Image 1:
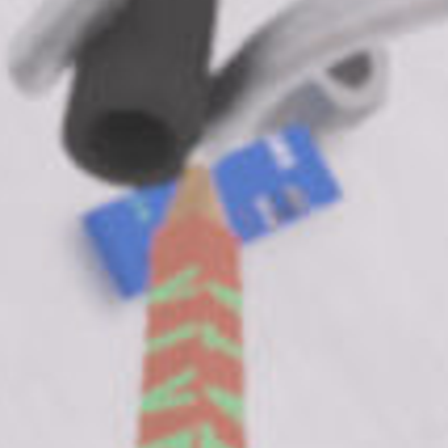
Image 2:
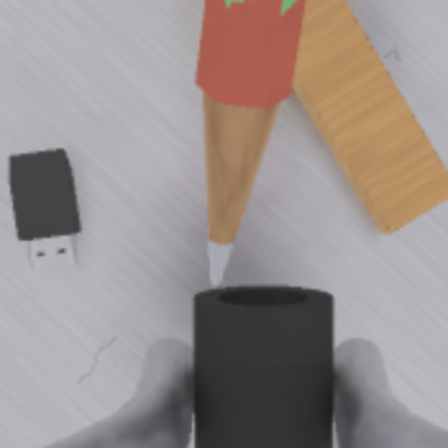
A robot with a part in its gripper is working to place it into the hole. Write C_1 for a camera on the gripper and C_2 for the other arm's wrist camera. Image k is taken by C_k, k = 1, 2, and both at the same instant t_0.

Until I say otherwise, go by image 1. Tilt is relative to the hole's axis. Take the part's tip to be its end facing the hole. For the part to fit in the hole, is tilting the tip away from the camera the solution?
No

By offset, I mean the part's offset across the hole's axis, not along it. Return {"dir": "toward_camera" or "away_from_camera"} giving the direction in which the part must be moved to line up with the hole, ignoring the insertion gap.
{"dir": "away_from_camera"}

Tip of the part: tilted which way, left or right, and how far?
2° to the left

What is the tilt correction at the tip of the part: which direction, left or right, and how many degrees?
Right, 2°

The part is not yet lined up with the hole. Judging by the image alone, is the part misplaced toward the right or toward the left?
Toward the right
